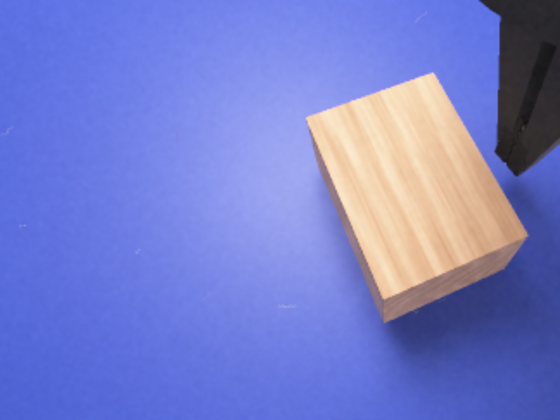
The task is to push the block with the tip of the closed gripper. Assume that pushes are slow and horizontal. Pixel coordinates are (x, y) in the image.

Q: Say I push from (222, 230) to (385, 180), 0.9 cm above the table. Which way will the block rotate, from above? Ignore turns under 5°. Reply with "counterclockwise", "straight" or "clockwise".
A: clockwise

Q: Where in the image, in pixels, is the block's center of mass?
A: (408, 196)

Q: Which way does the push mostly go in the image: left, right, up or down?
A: right
